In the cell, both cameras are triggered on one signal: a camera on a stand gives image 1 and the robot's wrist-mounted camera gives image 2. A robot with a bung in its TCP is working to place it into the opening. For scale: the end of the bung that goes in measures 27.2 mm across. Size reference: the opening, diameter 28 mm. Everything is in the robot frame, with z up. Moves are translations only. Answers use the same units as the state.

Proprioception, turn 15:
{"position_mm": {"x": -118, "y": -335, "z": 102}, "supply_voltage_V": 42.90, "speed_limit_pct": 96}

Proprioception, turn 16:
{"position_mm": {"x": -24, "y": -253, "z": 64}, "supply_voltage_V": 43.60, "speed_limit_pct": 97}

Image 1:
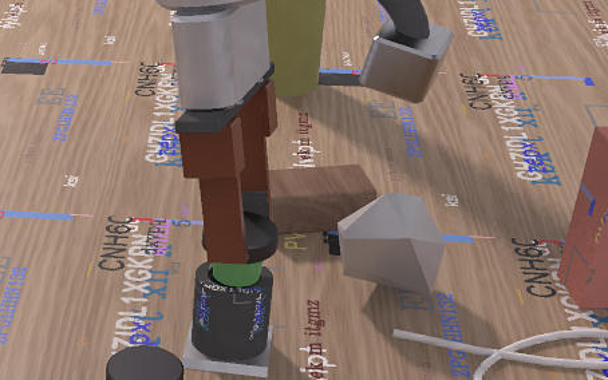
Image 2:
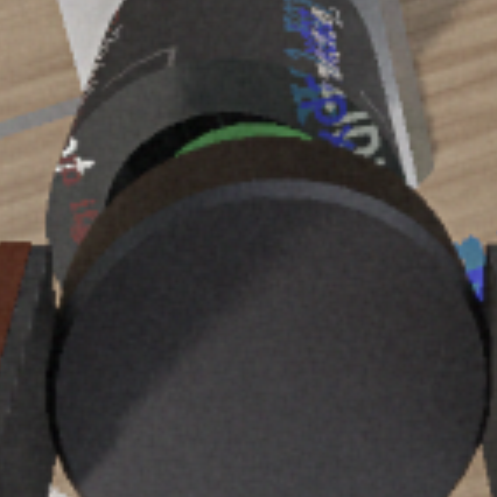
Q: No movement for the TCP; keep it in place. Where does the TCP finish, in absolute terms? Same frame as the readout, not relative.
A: {"x": -24, "y": -253, "z": 64}
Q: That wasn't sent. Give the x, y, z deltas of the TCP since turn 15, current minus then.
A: {"x": 94, "y": 82, "z": -38}
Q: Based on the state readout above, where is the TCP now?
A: {"x": -24, "y": -253, "z": 64}
